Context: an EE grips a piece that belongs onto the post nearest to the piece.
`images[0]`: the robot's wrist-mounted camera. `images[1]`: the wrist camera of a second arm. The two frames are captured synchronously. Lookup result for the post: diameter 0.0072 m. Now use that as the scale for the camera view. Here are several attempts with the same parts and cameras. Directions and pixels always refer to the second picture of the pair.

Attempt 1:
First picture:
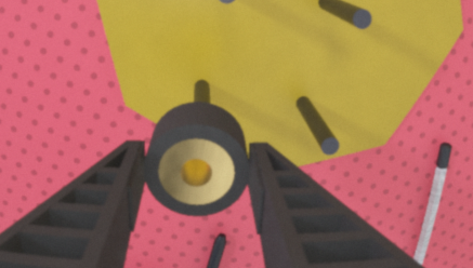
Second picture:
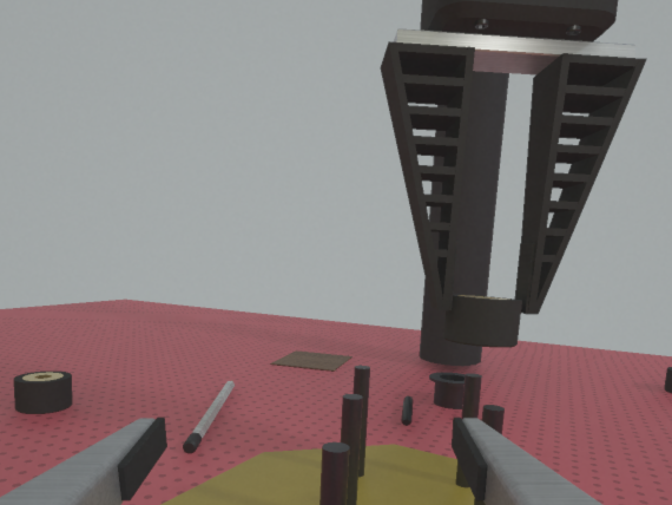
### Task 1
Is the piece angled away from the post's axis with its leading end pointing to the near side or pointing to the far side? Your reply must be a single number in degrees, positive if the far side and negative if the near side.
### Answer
-2

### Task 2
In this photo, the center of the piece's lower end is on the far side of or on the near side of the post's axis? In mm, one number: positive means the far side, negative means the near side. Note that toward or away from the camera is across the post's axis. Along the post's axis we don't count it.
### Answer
1
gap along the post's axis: 15 mm

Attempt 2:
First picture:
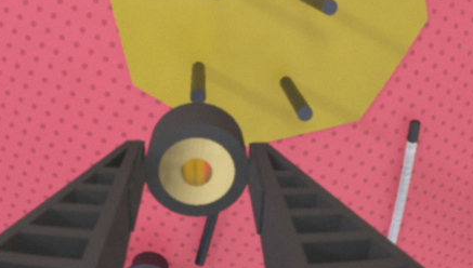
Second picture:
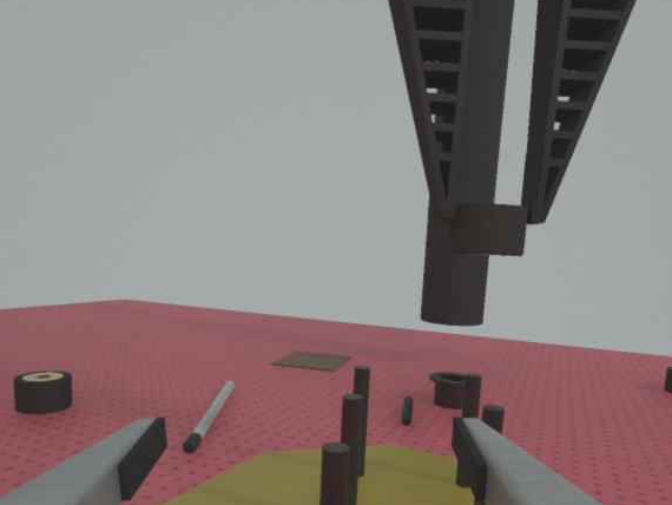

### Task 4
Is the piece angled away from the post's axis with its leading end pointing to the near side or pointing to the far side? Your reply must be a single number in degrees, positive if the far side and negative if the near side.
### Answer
0

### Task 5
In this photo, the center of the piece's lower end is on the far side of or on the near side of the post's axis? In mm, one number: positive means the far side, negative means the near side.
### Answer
0
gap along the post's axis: 53 mm

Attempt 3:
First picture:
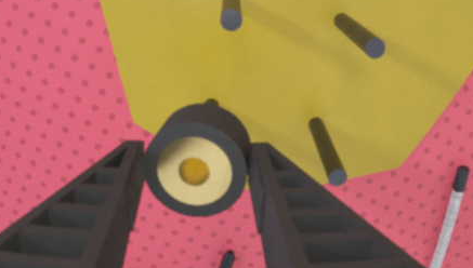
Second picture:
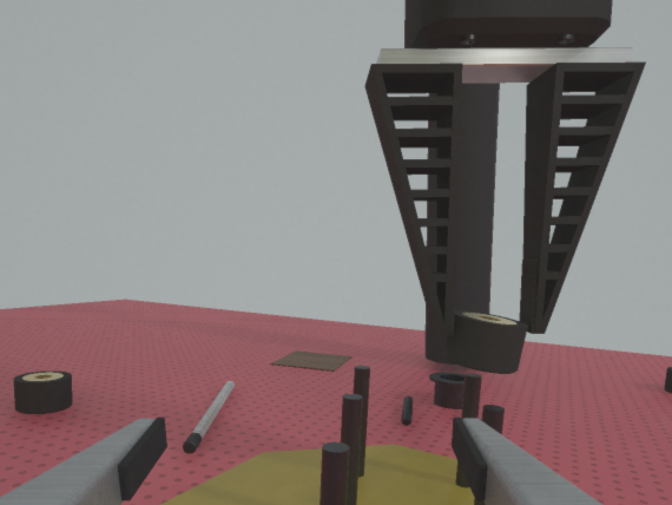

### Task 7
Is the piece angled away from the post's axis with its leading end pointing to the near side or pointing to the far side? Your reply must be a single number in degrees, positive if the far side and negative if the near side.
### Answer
1

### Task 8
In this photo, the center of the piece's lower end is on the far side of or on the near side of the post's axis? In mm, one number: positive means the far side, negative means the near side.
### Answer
-7
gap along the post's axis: 7 mm
